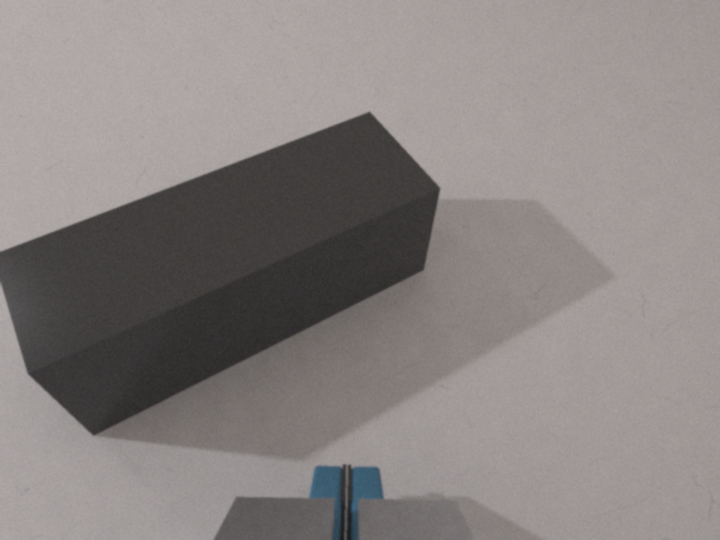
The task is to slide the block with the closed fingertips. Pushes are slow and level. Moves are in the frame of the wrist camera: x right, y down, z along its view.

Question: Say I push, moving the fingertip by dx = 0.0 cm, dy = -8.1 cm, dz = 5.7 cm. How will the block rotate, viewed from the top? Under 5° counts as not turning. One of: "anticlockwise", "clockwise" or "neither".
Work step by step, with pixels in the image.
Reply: The push goes from (346, 514) to (350, 171).
In the image, it goes mostly up.
The center of mass is at (240, 263). Projected to the push's height, it's at (245, 285).
The push's line passes right of the center of mass.
Pushing up, right of the center of mass, turns it counterclockwise.
Answer: anticlockwise
